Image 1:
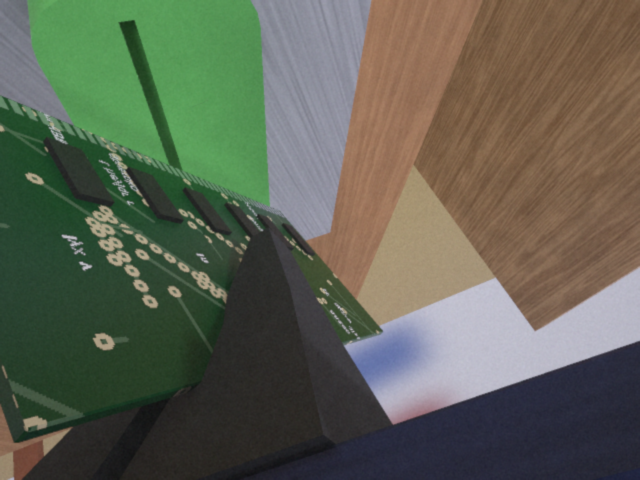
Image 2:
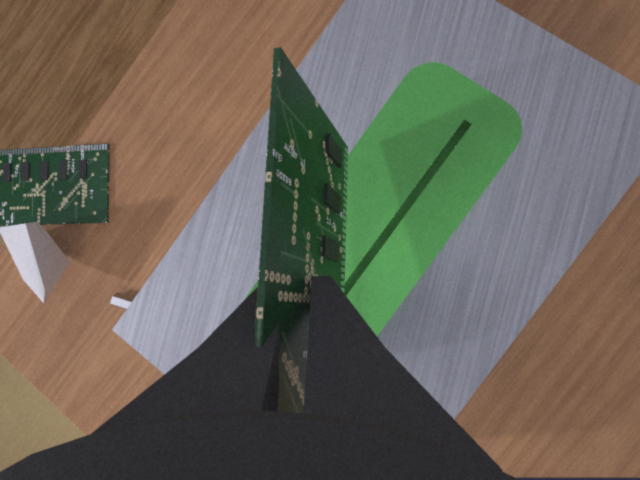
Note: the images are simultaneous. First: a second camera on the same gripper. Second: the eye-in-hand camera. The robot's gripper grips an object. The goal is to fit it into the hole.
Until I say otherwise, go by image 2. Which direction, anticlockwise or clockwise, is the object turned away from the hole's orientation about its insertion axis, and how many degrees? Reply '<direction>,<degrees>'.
anticlockwise,36

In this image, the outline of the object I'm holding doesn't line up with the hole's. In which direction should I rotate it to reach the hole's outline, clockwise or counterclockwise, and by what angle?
Clockwise, 36°.

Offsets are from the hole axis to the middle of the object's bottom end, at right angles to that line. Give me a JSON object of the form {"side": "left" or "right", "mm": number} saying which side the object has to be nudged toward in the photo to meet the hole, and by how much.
{"side": "right", "mm": 12.0}

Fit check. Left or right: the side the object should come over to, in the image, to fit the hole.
Right

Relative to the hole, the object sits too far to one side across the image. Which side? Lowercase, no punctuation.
left

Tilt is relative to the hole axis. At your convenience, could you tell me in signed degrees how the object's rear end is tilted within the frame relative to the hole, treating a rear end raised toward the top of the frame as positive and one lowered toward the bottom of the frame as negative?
+8°

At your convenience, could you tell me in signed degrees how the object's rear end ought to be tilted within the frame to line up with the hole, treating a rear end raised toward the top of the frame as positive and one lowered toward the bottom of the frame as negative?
-8°

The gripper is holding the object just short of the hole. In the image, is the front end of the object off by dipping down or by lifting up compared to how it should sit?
down

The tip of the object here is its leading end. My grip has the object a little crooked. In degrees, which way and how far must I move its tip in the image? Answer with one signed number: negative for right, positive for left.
11°

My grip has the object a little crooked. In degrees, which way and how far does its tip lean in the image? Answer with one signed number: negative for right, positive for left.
-11°

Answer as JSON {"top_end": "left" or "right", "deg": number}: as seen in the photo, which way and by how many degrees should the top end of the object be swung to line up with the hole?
{"top_end": "right", "deg": 11}

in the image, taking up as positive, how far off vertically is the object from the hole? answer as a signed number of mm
-17.1 mm

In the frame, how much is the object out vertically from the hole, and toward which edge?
17.1 mm, toward the bottom edge
